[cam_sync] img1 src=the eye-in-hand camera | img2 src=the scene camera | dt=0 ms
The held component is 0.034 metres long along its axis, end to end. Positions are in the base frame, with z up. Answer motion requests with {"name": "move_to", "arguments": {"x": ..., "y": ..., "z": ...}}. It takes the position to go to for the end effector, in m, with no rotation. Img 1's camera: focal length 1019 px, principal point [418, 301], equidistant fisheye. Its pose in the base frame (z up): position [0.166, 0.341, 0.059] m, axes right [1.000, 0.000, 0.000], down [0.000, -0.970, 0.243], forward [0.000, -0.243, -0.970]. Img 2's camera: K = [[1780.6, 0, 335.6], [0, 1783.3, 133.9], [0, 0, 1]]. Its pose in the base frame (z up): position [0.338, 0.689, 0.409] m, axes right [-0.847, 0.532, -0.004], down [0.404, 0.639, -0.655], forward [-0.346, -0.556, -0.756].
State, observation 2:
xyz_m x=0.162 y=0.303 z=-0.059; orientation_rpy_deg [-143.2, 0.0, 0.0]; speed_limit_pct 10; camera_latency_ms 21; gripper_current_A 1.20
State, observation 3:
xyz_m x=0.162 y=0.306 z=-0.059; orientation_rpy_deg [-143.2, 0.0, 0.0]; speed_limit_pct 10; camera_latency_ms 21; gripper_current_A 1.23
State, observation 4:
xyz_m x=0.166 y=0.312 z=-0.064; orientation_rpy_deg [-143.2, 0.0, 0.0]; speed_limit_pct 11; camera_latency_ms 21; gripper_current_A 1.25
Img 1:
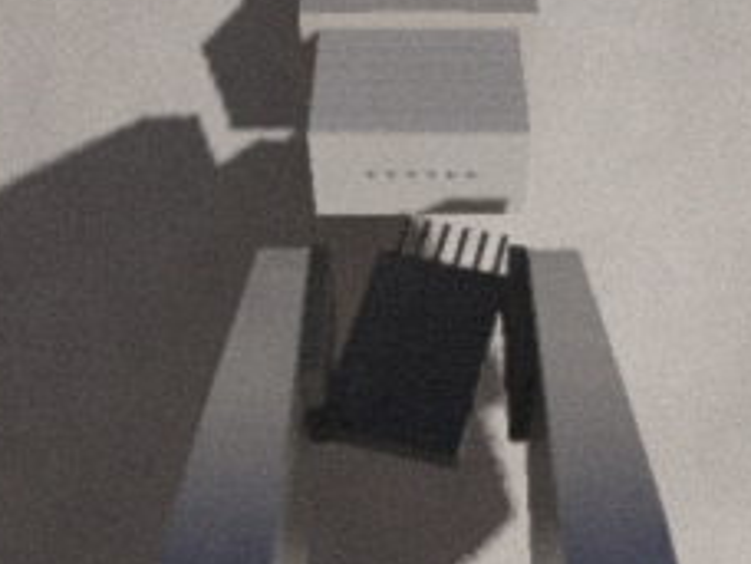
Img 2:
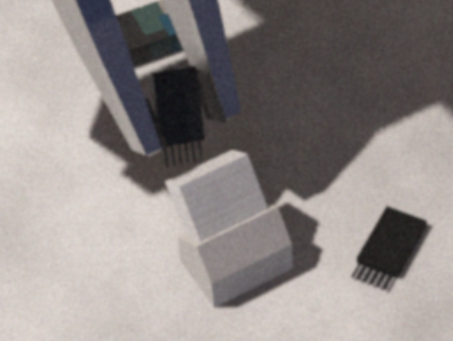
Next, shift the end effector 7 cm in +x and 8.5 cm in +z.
{"name": "move_to", "arguments": {"x": 0.236, "y": 0.312, "z": 0.021}}
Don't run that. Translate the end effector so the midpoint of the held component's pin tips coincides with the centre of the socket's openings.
{"name": "move_to", "arguments": {"x": 0.161, "y": 0.319, "z": -0.062}}
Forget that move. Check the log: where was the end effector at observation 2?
x=0.162 y=0.303 z=-0.059
